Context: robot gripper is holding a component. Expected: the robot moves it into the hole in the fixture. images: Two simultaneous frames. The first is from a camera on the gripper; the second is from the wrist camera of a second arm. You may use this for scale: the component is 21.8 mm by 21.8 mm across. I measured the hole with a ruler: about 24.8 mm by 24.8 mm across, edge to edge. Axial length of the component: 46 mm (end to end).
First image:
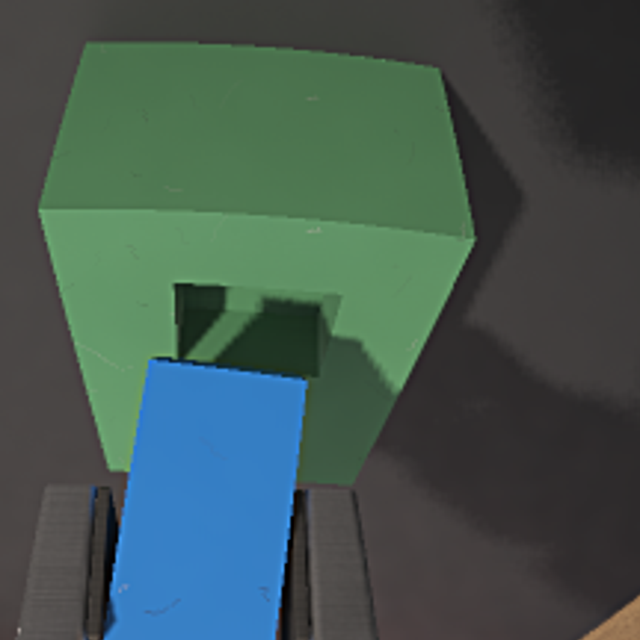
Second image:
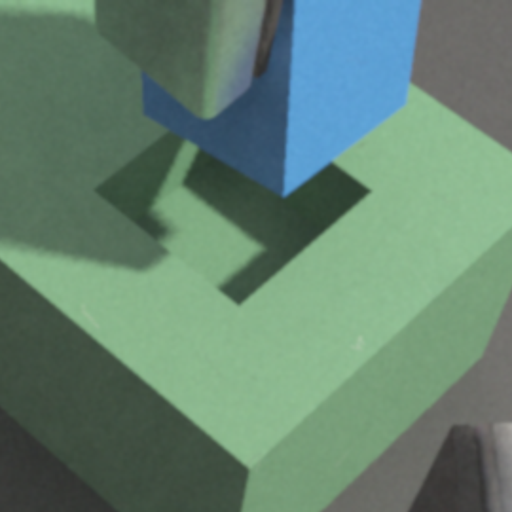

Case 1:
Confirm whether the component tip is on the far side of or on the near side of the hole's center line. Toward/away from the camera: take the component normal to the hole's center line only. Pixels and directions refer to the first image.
near side
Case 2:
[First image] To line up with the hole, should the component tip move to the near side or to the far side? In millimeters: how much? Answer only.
2.0 mm to the far side
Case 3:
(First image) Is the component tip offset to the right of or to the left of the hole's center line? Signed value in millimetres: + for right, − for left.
-3.6
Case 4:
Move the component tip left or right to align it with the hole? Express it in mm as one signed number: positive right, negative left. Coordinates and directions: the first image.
3.6
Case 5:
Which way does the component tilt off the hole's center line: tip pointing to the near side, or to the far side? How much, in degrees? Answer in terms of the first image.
9 degrees to the near side
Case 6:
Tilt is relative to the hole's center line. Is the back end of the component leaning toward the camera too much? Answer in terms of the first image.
No
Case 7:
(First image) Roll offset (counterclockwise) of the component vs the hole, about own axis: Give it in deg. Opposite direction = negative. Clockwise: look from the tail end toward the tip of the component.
0
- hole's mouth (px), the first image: [253, 333]
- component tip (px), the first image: [227, 388]
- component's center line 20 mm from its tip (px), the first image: [208, 517]
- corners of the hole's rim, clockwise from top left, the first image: [173, 282], [342, 294], [318, 377], [177, 368]
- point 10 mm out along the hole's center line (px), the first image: [251, 387]
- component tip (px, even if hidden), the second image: [273, 117]
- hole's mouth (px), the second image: [232, 190]
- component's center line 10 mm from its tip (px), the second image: [277, 44]
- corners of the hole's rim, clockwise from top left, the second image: [92, 190], [227, 84], [372, 191], [238, 306]
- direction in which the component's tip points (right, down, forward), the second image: [0.04, 0.59, 0.81]
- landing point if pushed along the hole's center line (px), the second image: [263, 182]
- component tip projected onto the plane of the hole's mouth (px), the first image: [230, 325]
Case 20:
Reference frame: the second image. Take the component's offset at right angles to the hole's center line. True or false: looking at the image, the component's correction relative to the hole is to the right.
False
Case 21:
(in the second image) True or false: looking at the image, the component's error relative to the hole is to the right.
True
